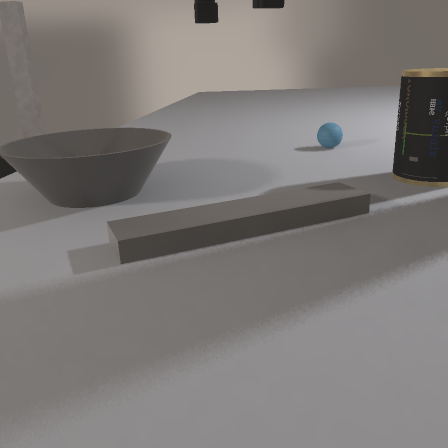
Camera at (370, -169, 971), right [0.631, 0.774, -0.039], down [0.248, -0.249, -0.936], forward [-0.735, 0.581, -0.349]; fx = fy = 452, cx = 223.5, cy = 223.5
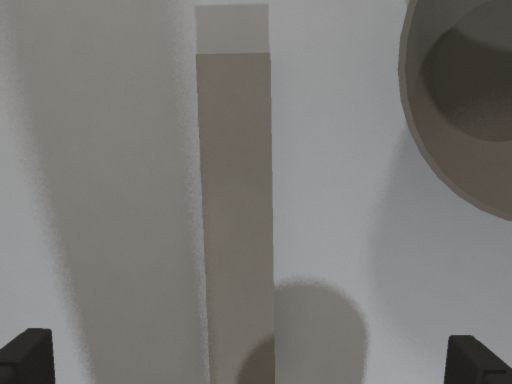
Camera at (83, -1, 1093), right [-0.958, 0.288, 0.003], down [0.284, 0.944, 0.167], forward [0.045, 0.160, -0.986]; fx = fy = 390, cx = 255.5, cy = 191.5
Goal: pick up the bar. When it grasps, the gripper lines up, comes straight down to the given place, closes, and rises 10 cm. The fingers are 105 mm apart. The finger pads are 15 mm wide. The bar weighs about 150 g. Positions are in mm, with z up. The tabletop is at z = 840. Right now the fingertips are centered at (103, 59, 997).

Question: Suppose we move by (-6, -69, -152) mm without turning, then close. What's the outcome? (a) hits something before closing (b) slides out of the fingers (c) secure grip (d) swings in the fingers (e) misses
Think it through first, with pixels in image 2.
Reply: Open fingertips: (146, 116) and (315, 119)
Their height above the table: 5 mm
Way in: clear.
The fingers overlap it by 12 mm from their tips.
Width at the pads: 43 mm
Once gripped, the pads press on it head-on.
Weight: about 150 g
Center of mass: (238, 228), 70 mm horizontally from the middle of where it's gripped
The pads can hold that.
Answer: c

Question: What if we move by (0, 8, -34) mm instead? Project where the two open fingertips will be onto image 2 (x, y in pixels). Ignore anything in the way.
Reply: (111, 324) and (405, 329)

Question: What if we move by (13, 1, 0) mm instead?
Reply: (10, 375) and (397, 381)

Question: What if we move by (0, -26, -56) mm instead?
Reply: (101, 219) and (363, 224)

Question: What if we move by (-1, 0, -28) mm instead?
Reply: (99, 309) and (407, 314)

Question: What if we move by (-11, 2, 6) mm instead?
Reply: (87, 368) and (500, 375)

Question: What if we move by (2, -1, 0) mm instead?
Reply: (45, 359) and (435, 365)
